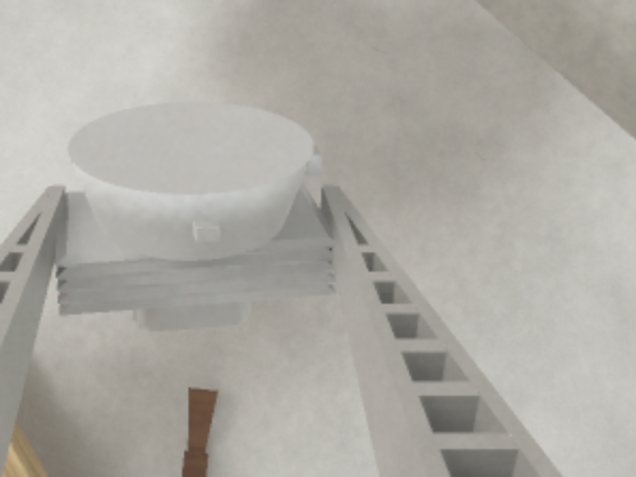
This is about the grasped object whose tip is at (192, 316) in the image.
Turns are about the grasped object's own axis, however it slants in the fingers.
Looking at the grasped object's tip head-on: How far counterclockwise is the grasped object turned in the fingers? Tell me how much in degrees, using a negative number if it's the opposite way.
-8
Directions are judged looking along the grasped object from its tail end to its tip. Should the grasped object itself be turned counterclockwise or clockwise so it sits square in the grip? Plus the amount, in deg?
Clockwise, 8 deg
